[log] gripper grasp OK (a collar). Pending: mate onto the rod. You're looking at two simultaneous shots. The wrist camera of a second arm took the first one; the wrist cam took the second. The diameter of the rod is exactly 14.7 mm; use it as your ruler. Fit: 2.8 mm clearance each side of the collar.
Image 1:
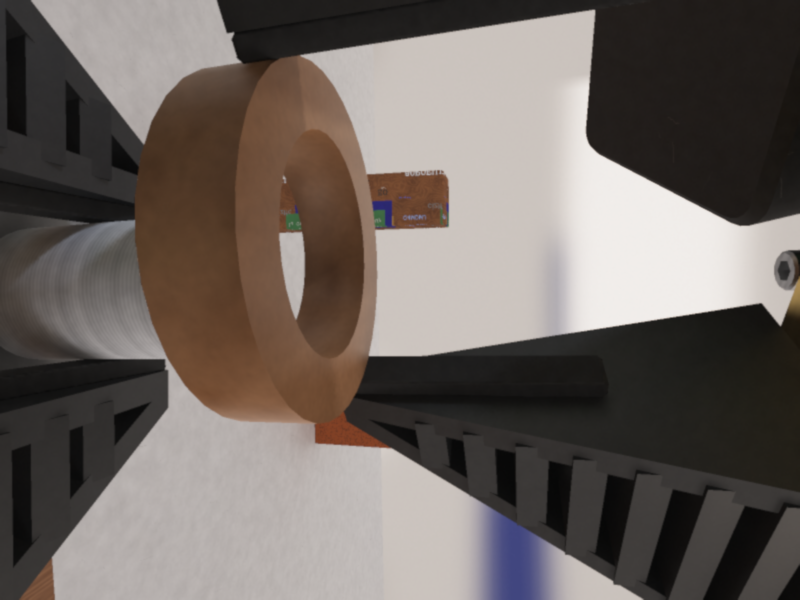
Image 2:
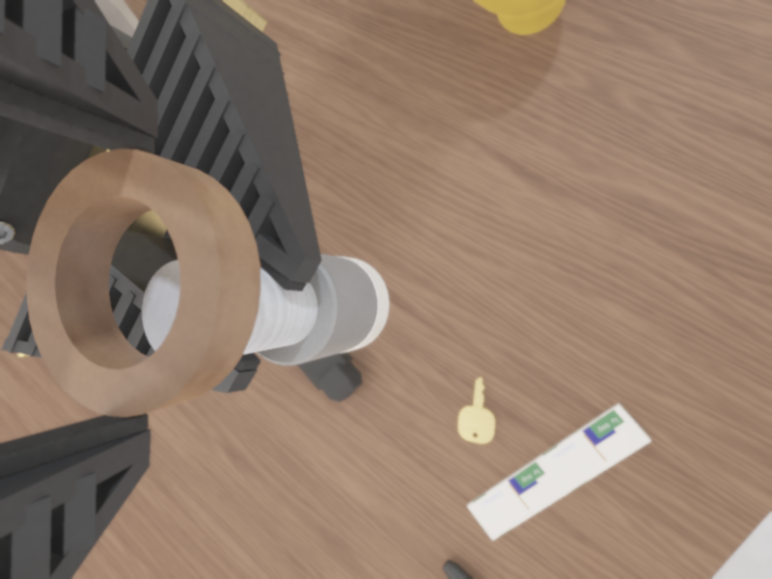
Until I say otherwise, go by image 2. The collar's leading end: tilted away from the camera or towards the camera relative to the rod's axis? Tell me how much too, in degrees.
0°
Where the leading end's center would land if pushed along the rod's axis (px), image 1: [231, 252]
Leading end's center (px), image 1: [259, 250]
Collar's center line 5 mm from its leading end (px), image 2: [130, 283]
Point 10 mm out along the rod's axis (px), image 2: [115, 316]
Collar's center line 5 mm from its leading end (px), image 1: [308, 247]
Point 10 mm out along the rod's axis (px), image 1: [338, 282]
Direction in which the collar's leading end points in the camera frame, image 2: [0.35, 0.01, 0.94]
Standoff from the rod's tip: 3.0 mm
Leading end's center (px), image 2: [163, 283]
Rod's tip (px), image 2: [181, 312]
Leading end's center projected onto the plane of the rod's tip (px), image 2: [181, 284]
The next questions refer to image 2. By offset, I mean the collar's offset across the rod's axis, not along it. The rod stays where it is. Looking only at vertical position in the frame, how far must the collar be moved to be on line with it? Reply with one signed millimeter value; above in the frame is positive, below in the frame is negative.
-3.9 mm
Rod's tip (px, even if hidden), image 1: [245, 285]
